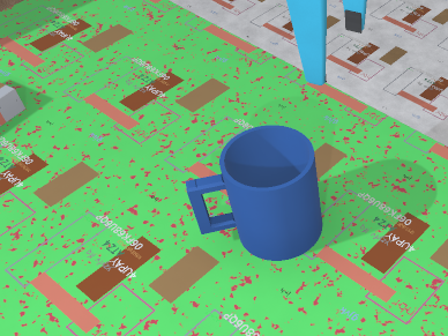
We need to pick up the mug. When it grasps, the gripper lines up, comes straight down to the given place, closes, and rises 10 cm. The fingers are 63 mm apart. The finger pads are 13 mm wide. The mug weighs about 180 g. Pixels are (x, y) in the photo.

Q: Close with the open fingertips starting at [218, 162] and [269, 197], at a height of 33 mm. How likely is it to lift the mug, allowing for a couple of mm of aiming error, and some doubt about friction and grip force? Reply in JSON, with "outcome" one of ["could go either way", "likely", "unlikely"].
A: {"outcome": "likely"}
